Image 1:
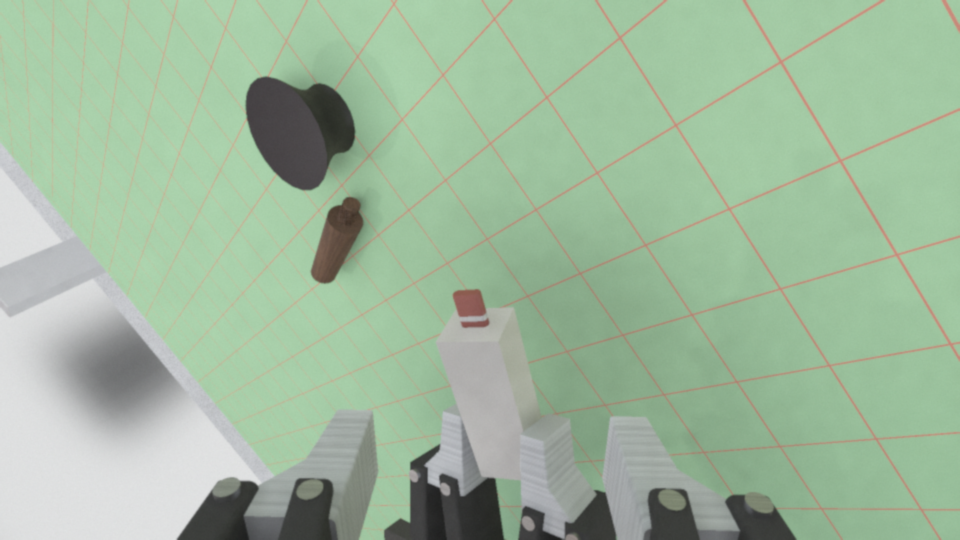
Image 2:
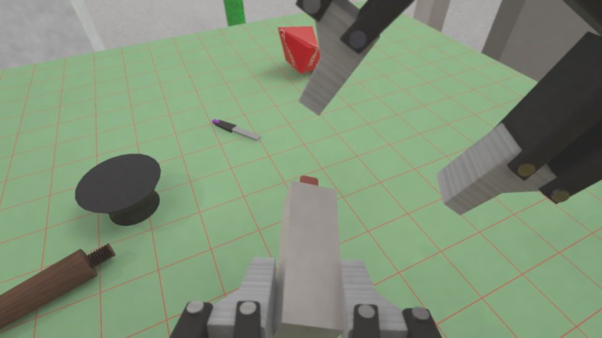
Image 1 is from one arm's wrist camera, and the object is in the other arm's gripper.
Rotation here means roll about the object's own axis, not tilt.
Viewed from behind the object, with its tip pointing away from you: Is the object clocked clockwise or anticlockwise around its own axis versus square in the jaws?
Clockwise
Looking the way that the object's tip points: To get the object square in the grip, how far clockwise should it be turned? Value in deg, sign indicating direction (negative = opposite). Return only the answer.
-15
